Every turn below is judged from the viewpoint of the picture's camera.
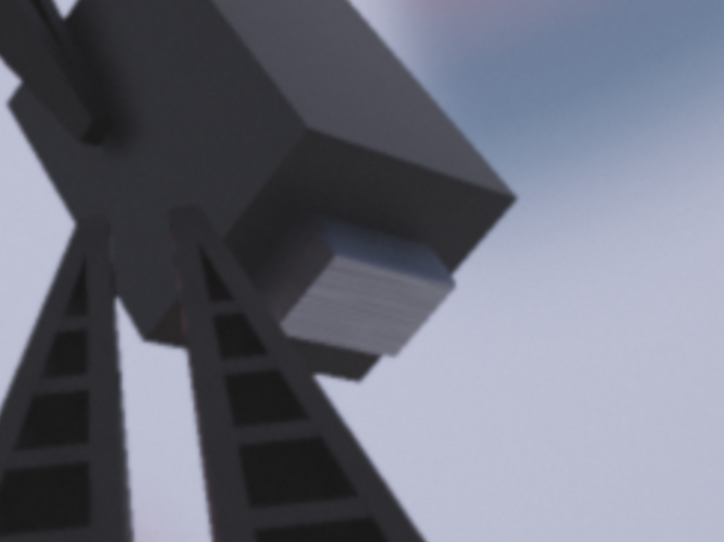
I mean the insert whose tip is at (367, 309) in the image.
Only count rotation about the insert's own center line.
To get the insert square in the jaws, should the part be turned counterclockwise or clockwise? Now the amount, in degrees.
Counterclockwise, 8.2°
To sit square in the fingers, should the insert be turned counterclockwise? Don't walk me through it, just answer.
Yes
